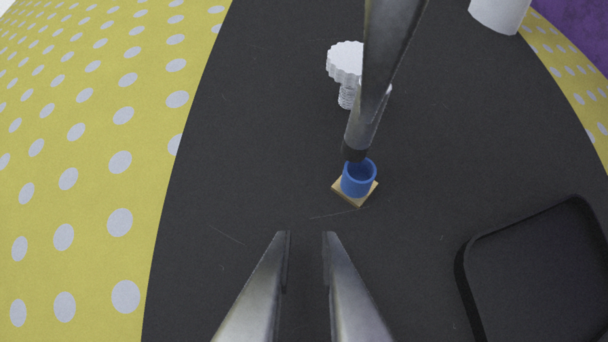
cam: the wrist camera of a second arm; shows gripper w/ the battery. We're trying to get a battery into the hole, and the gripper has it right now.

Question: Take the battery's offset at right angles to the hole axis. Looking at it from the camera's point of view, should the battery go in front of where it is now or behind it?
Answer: front

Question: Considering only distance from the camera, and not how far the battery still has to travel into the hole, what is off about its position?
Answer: It is too far from the camera

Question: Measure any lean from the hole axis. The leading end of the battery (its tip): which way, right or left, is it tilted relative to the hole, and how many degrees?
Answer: Left, 2°

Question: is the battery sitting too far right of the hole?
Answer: no

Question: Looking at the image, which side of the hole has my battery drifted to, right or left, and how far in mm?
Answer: Left, 6.4 mm
